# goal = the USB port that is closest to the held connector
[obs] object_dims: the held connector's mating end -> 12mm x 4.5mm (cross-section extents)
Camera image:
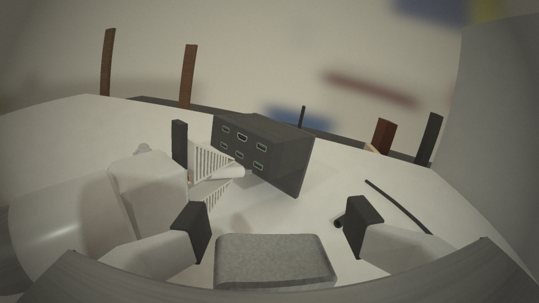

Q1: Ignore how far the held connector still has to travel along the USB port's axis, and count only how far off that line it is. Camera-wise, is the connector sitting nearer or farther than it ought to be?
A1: nearer
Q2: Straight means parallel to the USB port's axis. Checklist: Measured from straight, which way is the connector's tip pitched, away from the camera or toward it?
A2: The tip is pitched 11° away from the camera.
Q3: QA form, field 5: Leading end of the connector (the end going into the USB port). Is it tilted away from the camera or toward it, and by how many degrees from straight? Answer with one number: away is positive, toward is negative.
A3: 11°
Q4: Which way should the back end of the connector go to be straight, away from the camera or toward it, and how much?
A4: Away from the camera, 11 degrees.
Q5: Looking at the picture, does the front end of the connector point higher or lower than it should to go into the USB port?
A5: lower
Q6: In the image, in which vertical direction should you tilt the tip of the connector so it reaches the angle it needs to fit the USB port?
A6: Up
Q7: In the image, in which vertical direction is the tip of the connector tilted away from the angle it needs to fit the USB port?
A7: Down
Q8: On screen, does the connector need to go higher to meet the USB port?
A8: Yes
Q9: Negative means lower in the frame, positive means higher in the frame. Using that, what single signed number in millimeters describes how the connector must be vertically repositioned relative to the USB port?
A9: +2.5 mm
